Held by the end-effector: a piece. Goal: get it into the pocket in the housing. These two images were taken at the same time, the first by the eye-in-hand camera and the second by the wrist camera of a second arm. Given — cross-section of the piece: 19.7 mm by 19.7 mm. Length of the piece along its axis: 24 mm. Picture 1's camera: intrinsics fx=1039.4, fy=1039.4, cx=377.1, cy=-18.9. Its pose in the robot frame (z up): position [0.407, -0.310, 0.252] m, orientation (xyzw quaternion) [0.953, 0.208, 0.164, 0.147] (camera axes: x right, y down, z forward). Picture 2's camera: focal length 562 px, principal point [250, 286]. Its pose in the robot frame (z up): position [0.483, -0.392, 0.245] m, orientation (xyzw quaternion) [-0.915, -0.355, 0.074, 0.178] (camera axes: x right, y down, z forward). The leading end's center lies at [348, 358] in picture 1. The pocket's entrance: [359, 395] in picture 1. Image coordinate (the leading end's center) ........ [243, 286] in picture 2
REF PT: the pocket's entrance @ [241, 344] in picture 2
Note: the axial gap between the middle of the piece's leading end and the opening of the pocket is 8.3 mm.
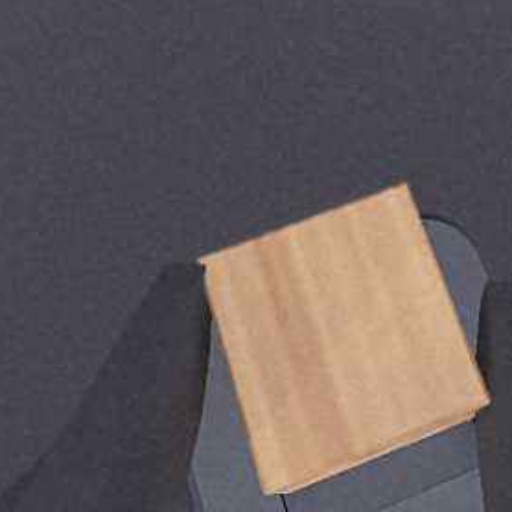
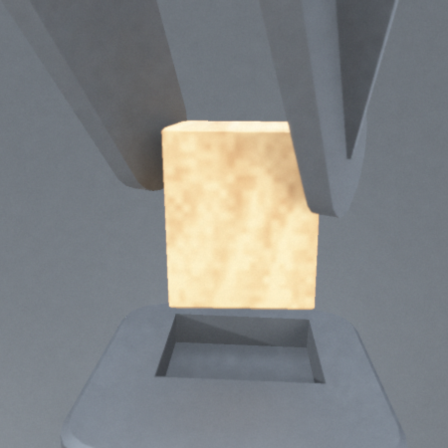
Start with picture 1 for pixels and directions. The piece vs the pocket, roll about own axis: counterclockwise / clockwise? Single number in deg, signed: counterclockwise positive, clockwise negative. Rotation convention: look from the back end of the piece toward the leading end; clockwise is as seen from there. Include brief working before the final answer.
Across its leading end, its midline runs from [259, 393] to [435, 324]
Matched to the pocket, that would run from [260, 395] to [435, 323]
So it's rolled about 1° clockwise
Answer: -1

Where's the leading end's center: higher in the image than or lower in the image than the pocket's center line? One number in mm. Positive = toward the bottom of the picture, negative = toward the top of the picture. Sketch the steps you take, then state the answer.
Leading end at [348, 358], pocket at [359, 395]
Gap along the axis ≈ 8.3 mm
Pushed straight in, it lands at [349, 368]
Its miss has a component of 27.1 px toward the top of the picture
Scale that way ≈ 9.56 px/mm
Offset = 27.1 / 9.56 = 2.8 mm
Answer: -2.8

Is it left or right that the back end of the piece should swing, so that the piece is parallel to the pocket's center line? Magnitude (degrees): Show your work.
Leading end at [348, 358]
20 mm back along its center line: [340, 333]
If it were straight, that would be at [348, 329]
The difference has a component of 7.9 px left
At about 11.4 px/mm, that's 7.9 / 11.4 = 0.7 mm
Its back end leans asin(0.7 / 20) = 2° that way, so its leading end points right
Answer: Right, 2 degrees

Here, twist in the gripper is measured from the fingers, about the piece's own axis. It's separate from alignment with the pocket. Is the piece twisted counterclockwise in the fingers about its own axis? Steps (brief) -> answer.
Across its leading end, its midline runs from [259, 393] to [435, 324]
Square in the fingers, that would run from [255, 354] to [442, 363]
So it's rolled about 23° counterclockwise
Answer: Yes

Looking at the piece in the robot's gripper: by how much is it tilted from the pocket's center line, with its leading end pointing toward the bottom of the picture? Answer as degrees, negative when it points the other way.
-1
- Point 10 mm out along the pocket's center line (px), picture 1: [360, 386]
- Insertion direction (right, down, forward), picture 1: [-0.02, 0.45, 0.89]
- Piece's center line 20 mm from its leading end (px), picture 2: [244, 151]
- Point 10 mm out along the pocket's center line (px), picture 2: [244, 281]
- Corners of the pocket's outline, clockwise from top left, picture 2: [176, 313], [309, 319], [326, 383], [154, 376]
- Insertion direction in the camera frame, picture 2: [-0.05, 0.95, 0.32]
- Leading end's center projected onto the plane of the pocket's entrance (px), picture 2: [241, 336]
